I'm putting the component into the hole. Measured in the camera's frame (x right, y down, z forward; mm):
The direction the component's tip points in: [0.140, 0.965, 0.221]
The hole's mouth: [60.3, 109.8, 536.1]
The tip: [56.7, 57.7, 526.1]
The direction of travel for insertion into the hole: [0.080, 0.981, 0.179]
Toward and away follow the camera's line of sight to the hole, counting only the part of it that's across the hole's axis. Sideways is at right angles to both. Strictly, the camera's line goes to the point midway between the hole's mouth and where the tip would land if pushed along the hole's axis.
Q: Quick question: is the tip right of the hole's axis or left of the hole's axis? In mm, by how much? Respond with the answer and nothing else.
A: Right, 0.7 mm

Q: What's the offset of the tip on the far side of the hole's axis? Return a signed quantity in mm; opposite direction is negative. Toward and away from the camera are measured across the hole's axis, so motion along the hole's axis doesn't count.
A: -0.4

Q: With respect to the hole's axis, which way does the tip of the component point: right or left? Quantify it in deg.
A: Right, 3°

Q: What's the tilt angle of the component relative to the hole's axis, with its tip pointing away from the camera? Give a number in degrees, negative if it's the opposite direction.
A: +3
